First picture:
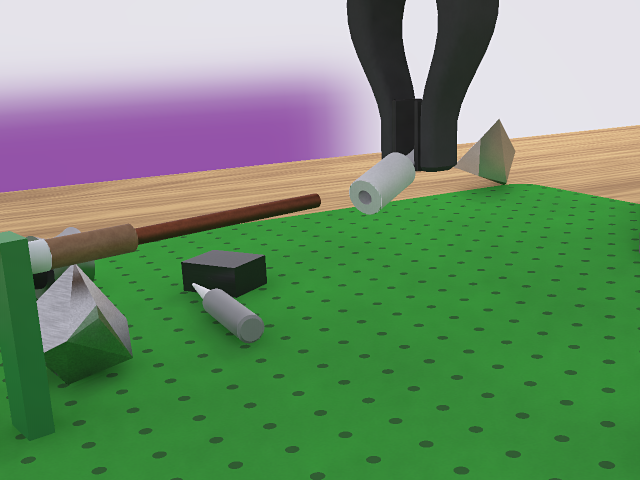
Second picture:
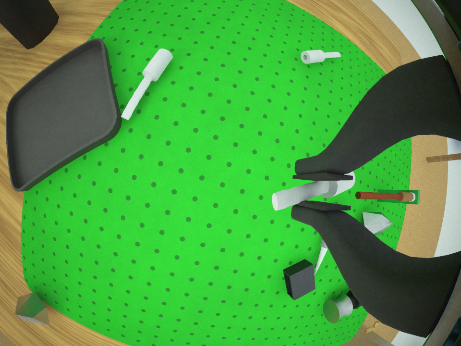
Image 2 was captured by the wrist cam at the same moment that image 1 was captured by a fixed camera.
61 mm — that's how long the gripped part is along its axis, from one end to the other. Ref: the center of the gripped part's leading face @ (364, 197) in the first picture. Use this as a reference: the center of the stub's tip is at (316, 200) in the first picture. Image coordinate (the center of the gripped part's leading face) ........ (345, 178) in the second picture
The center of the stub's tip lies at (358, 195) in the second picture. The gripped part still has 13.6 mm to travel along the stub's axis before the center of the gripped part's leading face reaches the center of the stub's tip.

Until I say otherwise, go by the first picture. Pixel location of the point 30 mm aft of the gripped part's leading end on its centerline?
(407, 162)
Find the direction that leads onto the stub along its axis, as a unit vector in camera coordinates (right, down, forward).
[-0.78, 0.19, -0.60]
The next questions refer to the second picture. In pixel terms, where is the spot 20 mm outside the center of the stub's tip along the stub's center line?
(338, 194)
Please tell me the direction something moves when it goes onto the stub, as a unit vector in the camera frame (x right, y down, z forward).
[0.98, 0.09, 0.19]
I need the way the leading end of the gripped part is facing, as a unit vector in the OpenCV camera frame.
[0.88, -0.13, 0.45]
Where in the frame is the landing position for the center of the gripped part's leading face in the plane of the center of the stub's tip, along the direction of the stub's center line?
(358, 179)
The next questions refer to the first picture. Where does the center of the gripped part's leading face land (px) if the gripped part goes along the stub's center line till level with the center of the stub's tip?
(334, 203)
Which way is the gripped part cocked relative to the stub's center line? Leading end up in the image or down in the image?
down
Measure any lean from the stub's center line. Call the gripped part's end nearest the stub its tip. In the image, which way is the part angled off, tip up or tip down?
Tip down
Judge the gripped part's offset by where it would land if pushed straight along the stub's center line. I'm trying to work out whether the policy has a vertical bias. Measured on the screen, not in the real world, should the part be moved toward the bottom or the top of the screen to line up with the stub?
Top
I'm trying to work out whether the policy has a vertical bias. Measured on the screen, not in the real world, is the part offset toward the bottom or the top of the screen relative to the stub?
Bottom
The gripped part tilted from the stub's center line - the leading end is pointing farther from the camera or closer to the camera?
closer
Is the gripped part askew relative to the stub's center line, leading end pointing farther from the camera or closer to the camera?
closer
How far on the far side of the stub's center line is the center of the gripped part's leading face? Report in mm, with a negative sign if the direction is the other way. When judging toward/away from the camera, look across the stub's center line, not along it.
-10
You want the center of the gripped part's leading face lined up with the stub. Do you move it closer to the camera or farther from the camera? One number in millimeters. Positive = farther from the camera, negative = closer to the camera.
10
